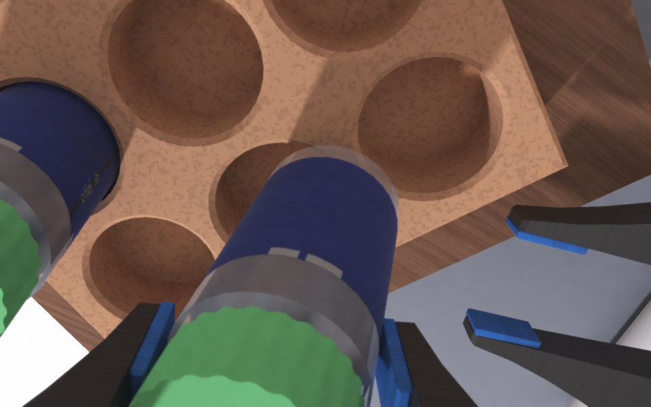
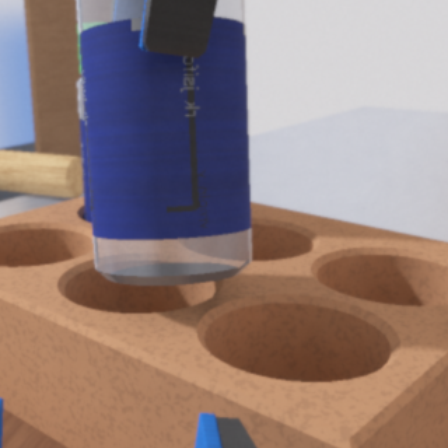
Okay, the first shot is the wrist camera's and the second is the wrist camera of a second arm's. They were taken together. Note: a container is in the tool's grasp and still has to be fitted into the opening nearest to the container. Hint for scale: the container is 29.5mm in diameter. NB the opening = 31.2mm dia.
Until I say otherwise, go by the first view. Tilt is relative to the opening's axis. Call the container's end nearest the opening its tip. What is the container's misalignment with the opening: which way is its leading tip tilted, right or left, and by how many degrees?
Right, 11.6 degrees
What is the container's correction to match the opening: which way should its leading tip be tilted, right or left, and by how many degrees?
Left, 11.6 degrees
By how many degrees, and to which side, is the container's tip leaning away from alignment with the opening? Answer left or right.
11.6 degrees, right
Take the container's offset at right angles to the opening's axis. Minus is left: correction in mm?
-11.0 mm
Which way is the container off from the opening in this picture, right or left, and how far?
Right, 11.0 mm
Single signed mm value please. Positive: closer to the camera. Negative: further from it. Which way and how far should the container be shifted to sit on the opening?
-4.0
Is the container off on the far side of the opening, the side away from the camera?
No
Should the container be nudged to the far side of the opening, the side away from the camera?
Yes
